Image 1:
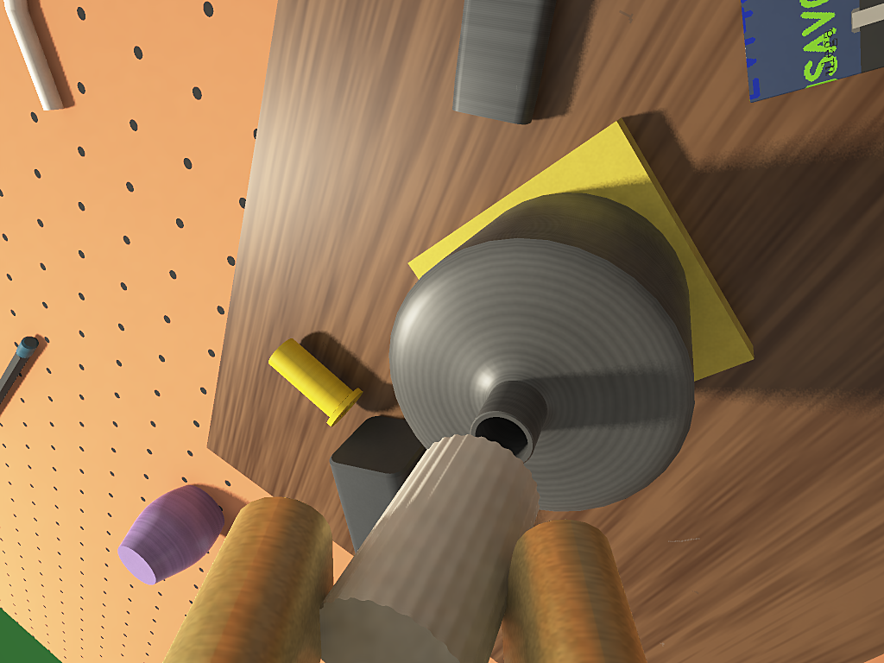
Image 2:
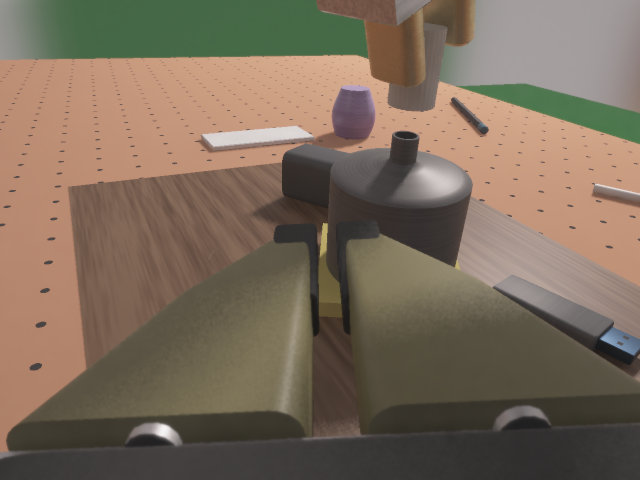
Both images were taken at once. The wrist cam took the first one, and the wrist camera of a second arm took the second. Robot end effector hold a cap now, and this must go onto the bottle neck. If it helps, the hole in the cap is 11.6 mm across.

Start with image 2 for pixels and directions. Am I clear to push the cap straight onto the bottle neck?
Yes. It's lined up and straight, so slide it straight on.

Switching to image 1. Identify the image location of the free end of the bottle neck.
(501, 440)

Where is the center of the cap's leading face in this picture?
(477, 487)

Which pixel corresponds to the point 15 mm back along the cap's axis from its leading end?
(434, 573)

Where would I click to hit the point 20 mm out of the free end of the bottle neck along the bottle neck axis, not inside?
(456, 533)

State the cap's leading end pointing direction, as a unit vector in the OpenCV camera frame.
[0.37, -0.40, 0.84]

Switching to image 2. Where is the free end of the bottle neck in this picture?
(406, 135)

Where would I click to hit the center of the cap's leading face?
(410, 104)

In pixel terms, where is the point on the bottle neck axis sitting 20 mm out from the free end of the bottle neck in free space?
(413, 80)

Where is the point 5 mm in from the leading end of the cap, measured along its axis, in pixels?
(412, 90)

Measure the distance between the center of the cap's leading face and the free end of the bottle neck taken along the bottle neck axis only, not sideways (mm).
11.7

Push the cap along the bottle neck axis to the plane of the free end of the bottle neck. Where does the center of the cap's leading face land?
(406, 135)

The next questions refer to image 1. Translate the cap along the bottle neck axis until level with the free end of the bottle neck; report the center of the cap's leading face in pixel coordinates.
(501, 438)
